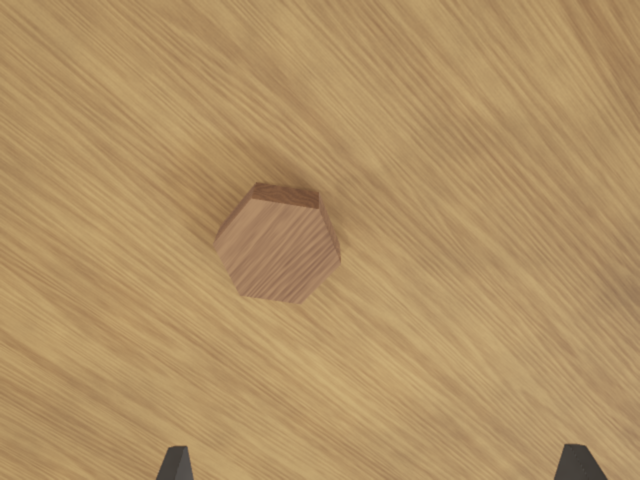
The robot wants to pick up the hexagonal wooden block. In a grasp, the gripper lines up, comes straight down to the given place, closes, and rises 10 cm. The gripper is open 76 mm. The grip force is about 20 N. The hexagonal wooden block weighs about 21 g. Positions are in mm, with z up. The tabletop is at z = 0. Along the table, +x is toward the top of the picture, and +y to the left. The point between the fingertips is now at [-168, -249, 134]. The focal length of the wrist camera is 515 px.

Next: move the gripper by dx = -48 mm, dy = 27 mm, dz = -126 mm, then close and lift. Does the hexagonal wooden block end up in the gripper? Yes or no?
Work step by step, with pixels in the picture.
Open fingertips: [206, 303] and [368, 302]
Their height above the table: 8 mm
Way in: clear.
The fingers overlap it by 9 mm from their tips.
They only catch its edge, so the first finger pushes it aside.
Answer: No

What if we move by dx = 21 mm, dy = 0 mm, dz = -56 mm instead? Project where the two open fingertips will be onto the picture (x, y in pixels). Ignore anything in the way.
[226, 246] and [495, 244]

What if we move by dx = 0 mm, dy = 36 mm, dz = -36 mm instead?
[86, 350] and [368, 349]

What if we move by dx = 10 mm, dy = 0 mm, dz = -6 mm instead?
[191, 411] and [557, 409]

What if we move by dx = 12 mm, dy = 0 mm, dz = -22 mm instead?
[206, 351] and [531, 349]

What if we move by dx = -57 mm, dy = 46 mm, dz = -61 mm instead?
[121, 426] and [329, 425]

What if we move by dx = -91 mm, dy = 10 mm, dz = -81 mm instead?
[236, 445] and [413, 444]

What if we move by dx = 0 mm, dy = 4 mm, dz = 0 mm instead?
[169, 465] and [536, 464]

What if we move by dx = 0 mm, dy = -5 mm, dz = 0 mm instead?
[217, 464] and [583, 463]
